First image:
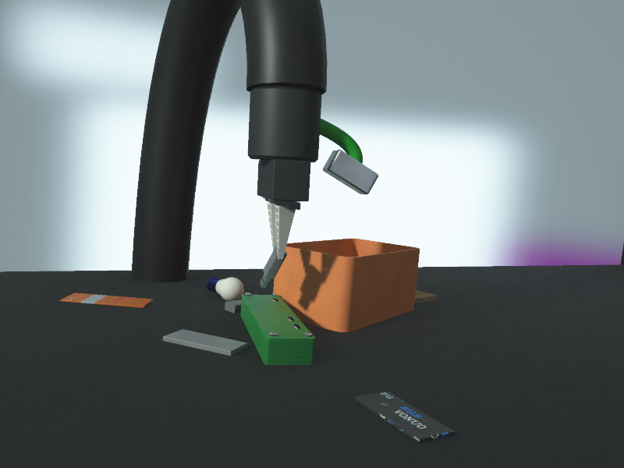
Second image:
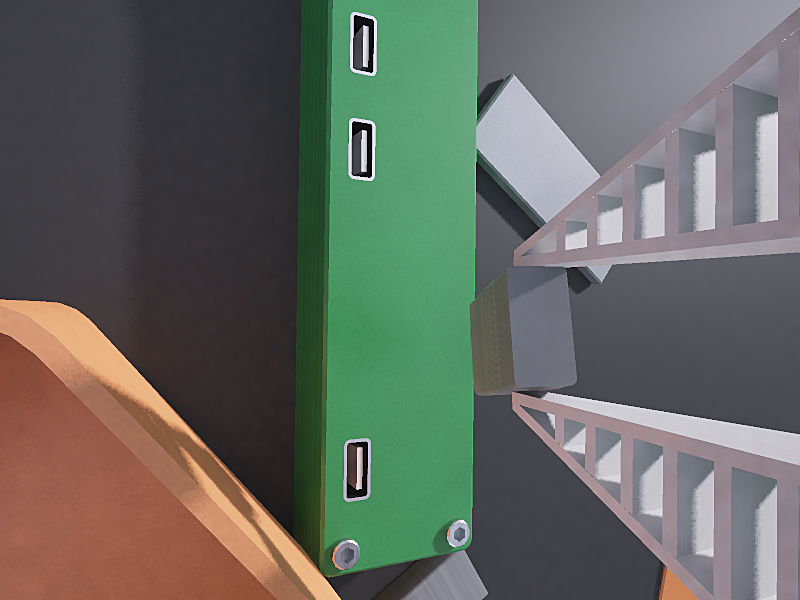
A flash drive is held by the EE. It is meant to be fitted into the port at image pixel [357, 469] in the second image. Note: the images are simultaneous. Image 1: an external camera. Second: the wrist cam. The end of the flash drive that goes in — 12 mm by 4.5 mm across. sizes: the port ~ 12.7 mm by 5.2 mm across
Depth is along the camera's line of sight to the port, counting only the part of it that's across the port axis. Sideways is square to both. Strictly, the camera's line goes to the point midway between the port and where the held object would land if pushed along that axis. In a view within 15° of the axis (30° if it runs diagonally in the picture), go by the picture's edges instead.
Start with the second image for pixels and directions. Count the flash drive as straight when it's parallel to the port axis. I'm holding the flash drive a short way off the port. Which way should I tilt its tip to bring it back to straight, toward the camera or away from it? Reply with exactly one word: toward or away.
toward

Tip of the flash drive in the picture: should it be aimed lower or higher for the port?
higher

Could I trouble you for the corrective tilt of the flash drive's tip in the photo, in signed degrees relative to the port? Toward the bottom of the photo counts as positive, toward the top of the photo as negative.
-2°

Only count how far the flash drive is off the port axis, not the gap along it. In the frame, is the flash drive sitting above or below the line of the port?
Above

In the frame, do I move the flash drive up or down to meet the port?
down

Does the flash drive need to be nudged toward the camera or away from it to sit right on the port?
Toward it

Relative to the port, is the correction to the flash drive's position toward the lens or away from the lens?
Toward the lens

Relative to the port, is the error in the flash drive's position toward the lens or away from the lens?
Away from the lens
